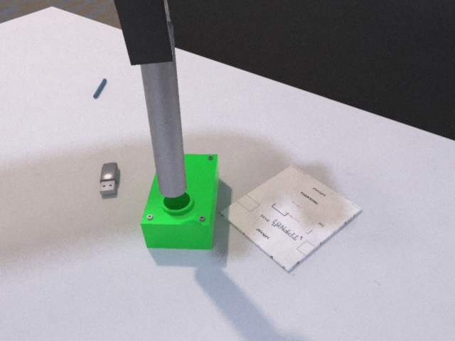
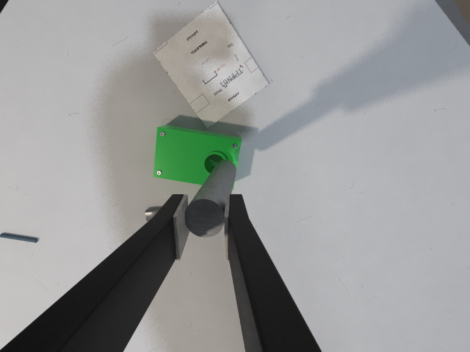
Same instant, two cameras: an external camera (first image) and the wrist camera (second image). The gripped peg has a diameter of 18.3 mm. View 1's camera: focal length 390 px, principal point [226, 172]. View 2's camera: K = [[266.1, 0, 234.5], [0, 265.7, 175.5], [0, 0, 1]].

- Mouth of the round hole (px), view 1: [176, 200]
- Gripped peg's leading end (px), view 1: [172, 188]
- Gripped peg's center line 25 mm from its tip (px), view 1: [169, 157]
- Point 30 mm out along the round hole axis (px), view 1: [171, 168]
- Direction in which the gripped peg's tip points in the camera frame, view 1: [0.00, 0.77, 0.64]
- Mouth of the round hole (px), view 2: [214, 164]
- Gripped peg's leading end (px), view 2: [225, 170]
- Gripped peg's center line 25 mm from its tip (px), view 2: [222, 177]
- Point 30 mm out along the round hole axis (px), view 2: [211, 172]
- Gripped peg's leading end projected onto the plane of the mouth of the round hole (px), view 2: [227, 164]
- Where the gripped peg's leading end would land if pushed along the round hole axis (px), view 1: [176, 211]
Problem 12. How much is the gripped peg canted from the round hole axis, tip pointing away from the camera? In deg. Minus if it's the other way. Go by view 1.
-2
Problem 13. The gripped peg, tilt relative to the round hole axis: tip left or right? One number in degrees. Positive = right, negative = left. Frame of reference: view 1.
-2
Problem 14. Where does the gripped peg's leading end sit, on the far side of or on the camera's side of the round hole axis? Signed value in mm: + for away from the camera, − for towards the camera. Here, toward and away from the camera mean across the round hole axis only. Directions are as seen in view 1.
-11.2
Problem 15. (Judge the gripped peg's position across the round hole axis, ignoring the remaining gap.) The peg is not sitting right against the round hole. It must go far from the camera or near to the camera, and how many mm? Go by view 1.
Far from the camera, by 11.2 mm.
